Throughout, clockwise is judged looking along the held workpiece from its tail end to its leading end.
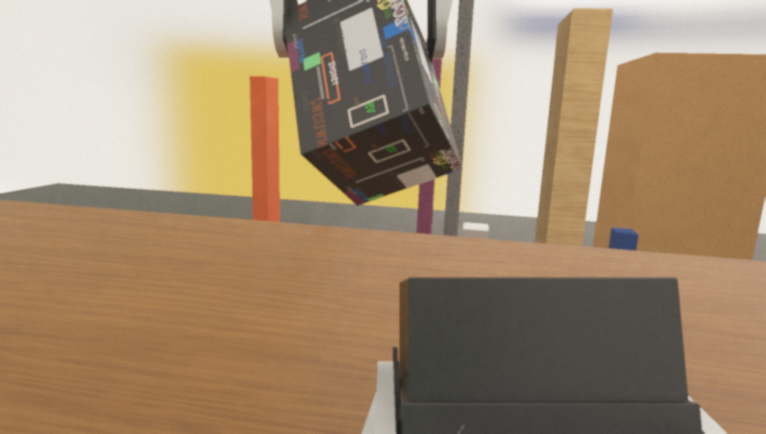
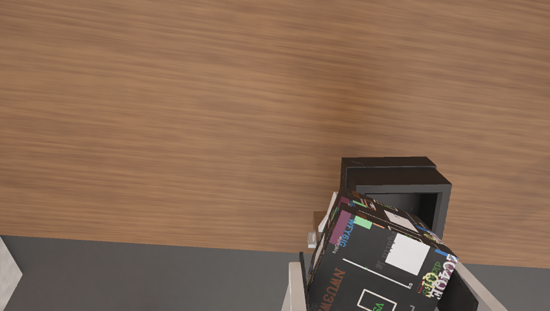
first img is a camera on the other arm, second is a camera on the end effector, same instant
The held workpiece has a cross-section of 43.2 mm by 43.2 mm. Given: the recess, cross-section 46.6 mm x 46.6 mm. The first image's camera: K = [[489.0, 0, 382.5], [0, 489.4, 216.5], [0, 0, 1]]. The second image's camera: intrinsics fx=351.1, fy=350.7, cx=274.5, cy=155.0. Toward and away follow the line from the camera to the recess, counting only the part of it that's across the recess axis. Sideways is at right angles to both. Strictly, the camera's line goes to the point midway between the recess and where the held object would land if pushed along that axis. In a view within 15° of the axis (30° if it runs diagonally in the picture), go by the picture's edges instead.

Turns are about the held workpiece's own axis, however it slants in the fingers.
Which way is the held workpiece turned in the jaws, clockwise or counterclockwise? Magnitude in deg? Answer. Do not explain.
22° clockwise
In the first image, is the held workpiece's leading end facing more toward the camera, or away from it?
toward
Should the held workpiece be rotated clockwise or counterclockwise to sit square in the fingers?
counterclockwise
